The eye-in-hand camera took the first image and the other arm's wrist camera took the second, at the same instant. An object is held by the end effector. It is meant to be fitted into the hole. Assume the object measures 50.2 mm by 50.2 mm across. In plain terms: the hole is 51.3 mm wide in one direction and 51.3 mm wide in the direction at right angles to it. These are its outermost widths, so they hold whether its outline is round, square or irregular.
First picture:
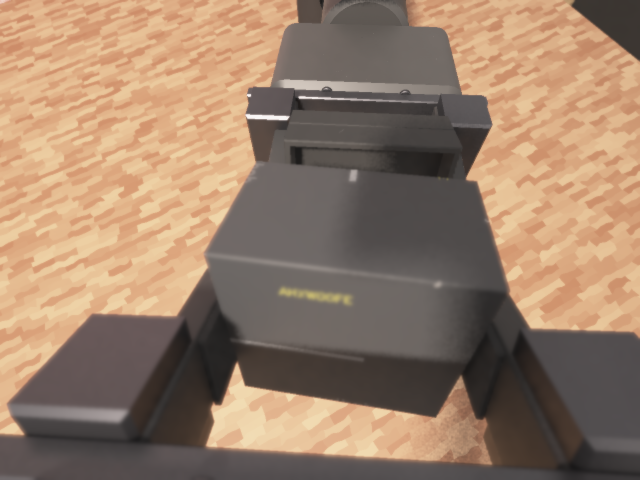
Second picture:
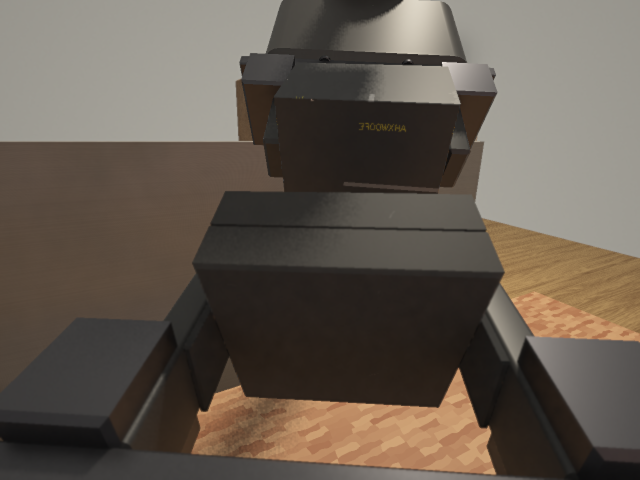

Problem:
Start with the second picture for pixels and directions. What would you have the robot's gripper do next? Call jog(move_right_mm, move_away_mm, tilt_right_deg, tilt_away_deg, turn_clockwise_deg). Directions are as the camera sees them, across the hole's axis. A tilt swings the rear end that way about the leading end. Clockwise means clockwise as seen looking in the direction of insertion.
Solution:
jog(-4.5, 11.2, -5, 0, 0)
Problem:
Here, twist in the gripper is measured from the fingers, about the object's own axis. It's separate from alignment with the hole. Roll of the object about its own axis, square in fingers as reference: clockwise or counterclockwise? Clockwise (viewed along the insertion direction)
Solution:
Clockwise
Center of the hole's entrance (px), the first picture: (363, 214)
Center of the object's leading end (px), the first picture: (354, 249)
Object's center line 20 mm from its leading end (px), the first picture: (347, 307)
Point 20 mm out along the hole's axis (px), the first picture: (365, 253)
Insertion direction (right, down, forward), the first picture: [0.07, -0.68, 0.73]
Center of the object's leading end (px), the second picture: (358, 179)
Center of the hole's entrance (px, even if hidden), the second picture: (343, 273)
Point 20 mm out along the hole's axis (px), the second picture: (344, 227)
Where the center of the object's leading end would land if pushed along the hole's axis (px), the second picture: (360, 244)
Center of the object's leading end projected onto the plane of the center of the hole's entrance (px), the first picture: (354, 187)
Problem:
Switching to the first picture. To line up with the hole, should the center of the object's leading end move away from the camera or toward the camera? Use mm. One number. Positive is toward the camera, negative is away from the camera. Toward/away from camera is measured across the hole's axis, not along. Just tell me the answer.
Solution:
-11.7
